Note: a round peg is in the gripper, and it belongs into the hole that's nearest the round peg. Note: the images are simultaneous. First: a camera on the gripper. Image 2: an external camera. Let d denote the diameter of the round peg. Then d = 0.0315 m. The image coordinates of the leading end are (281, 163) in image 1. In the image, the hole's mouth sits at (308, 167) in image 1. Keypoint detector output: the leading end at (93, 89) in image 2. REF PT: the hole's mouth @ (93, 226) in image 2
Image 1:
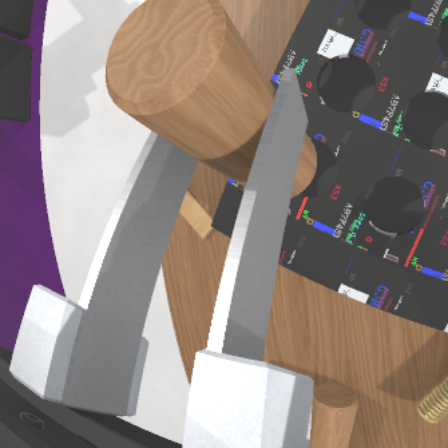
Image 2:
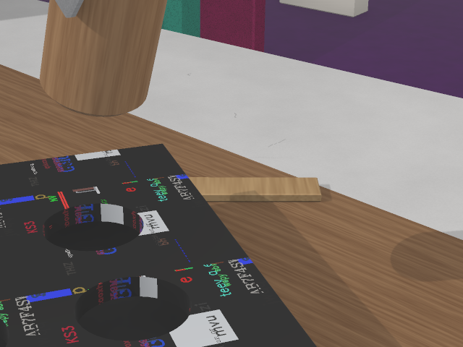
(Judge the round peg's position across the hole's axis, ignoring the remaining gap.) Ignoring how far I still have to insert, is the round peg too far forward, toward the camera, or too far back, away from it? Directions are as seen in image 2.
It's too far forward.
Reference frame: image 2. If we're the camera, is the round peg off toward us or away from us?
toward us
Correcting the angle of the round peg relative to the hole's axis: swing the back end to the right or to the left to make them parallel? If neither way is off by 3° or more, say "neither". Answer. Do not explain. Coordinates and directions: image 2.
left
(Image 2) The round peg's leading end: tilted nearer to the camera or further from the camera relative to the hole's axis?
further
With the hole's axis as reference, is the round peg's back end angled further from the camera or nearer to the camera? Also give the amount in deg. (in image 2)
14° nearer
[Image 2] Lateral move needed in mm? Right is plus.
-2.2 mm
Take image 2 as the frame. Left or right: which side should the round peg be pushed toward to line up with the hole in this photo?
left
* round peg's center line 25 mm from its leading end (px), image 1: (259, 144)
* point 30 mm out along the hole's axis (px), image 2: (88, 138)
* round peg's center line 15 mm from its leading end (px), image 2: (100, 45)
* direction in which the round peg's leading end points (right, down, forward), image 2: [-0.23, 0.78, 0.58]
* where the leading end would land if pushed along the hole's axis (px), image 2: (100, 230)
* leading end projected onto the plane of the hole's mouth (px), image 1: (308, 160)
